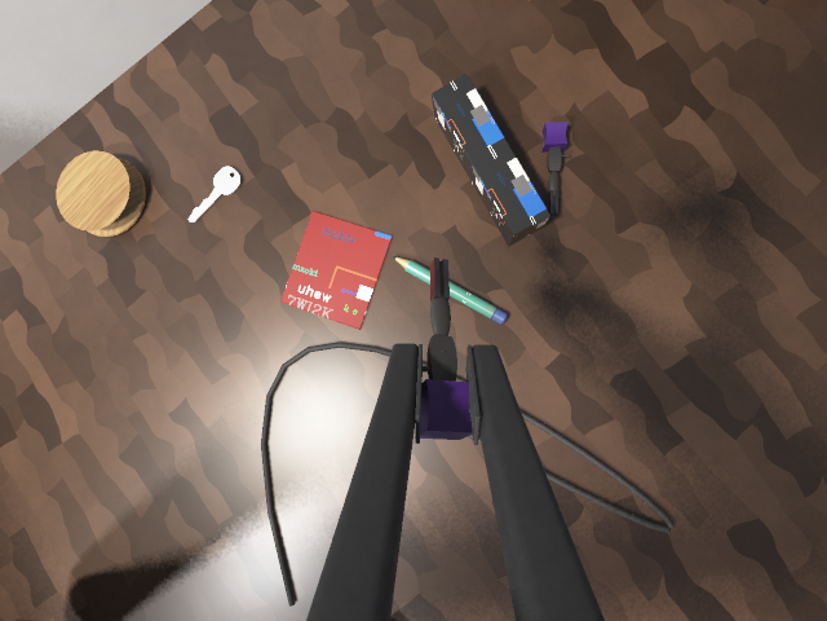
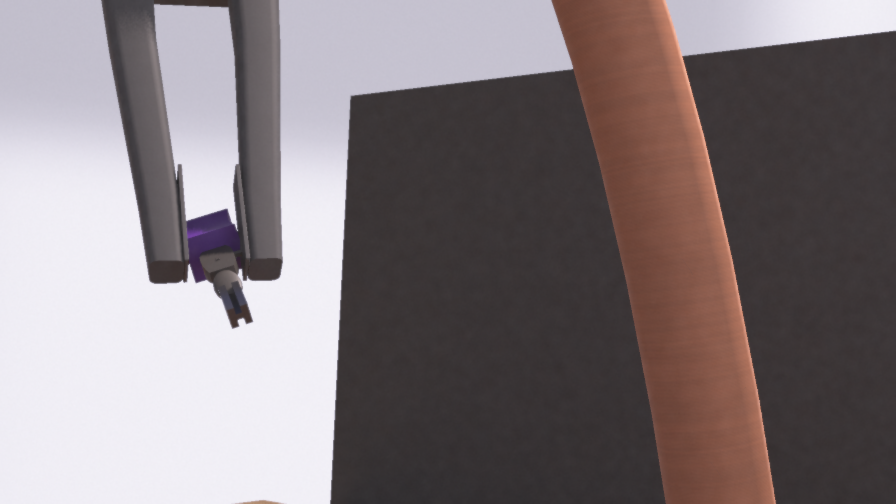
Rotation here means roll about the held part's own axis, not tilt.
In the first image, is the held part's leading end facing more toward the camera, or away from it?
away

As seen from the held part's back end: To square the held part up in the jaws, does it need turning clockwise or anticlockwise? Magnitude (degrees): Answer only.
17 degrees anticlockwise

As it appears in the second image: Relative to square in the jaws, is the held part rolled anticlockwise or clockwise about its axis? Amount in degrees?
17 degrees anticlockwise
